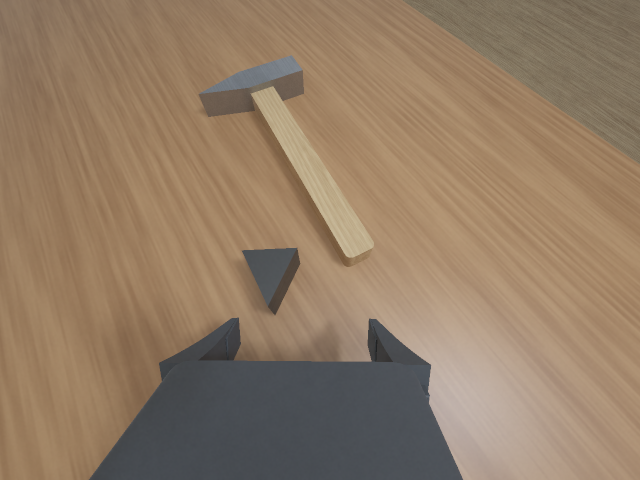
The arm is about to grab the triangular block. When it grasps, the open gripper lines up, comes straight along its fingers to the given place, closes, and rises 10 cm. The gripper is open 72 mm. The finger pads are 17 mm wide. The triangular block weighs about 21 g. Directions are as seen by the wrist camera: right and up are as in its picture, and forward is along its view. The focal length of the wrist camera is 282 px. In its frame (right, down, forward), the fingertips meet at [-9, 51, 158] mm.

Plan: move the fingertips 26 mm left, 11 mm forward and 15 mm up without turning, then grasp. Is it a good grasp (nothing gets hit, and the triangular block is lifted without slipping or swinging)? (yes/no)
no

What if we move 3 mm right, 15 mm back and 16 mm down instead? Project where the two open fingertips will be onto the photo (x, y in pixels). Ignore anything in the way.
[238, 371] and [379, 373]

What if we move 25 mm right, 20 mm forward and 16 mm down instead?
[289, 346] and [402, 346]

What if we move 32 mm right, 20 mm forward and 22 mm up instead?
[300, 286] and [414, 287]

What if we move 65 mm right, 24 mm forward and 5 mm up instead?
[350, 312] and [462, 312]

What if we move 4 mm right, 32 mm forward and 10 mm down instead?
[259, 331] and [366, 331]

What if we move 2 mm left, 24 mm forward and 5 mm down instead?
[247, 327] and [358, 328]
